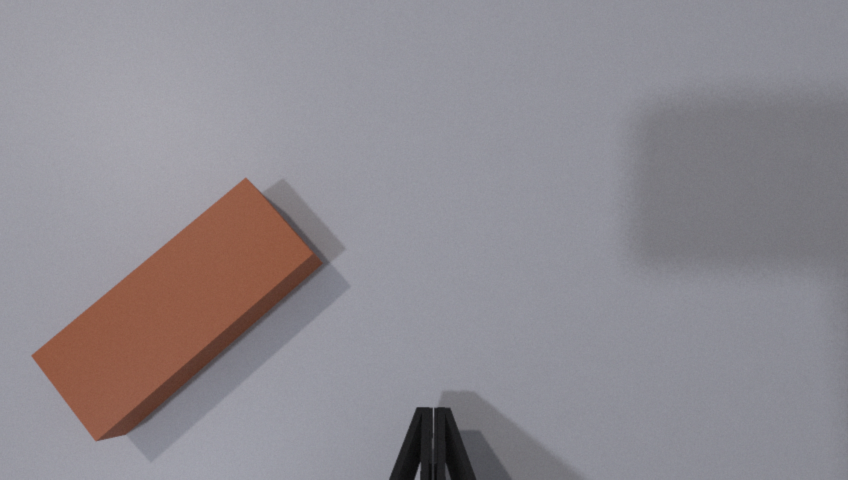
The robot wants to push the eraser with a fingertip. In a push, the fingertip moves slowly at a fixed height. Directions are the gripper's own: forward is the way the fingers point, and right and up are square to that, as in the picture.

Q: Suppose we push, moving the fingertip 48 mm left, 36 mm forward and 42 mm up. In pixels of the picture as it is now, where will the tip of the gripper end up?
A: (223, 175)

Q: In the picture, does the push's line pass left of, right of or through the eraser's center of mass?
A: Right of it

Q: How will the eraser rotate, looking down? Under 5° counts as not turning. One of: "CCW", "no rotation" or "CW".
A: CCW
